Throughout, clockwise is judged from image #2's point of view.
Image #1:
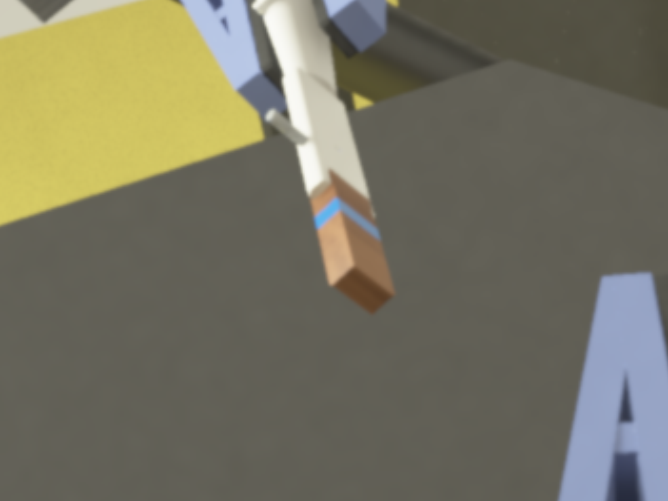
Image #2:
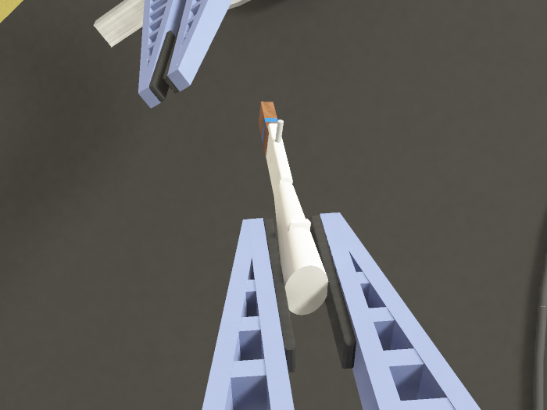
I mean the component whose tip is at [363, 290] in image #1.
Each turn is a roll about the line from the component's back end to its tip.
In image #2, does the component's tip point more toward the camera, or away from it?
away
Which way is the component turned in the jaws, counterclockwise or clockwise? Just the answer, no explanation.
clockwise
